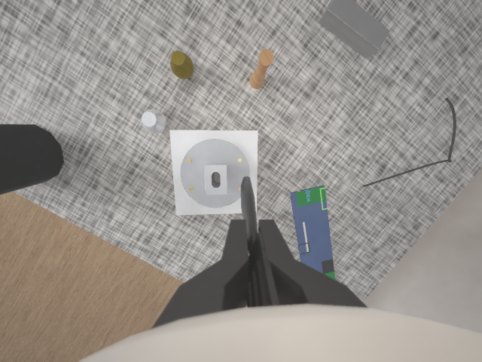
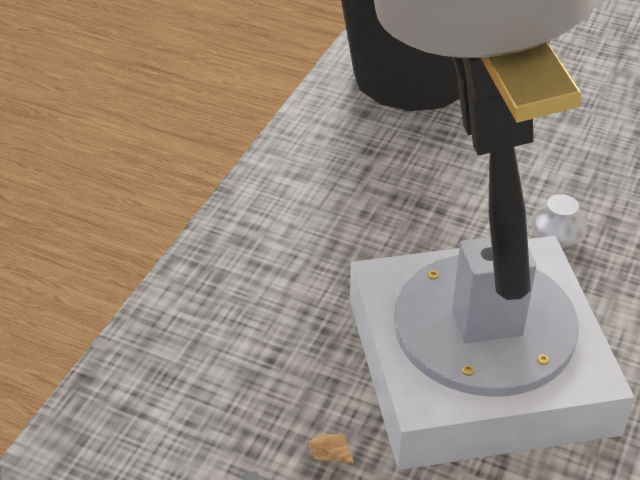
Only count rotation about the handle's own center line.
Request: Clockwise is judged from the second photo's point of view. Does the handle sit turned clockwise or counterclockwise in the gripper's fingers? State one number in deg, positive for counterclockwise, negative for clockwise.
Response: -16.3

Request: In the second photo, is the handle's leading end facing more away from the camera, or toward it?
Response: Away

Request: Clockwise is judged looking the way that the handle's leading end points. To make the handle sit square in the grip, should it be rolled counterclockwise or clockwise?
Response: Counterclockwise

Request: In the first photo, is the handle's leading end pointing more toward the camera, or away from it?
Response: Away

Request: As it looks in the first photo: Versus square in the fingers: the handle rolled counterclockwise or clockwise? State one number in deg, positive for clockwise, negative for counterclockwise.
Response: 16.3
